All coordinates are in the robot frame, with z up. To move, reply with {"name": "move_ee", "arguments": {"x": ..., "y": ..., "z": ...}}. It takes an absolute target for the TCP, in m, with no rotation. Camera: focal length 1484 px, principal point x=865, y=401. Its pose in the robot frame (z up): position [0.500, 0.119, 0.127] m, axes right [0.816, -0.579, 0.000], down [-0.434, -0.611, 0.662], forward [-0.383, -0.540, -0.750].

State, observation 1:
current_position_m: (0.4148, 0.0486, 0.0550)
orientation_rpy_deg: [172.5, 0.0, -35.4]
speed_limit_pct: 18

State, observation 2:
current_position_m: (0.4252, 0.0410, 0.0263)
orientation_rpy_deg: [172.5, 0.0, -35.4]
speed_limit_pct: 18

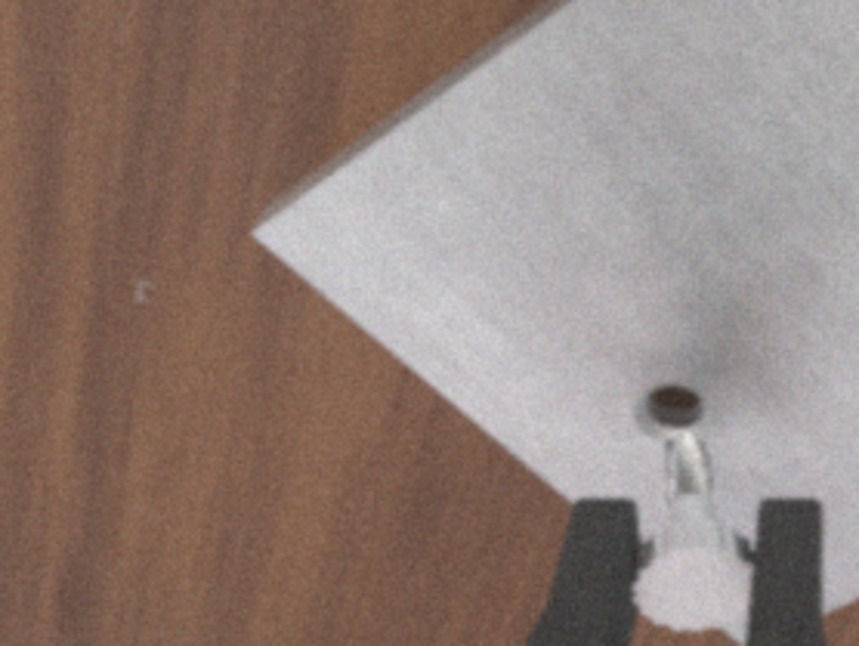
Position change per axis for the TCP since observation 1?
(0.0104, -0.0076, -0.0287)

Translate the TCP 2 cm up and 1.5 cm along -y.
{"name": "move_ee", "arguments": {"x": 0.4252, "y": 0.0260, "z": 0.0463}}

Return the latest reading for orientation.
[172.5, 0.0, -35.4]
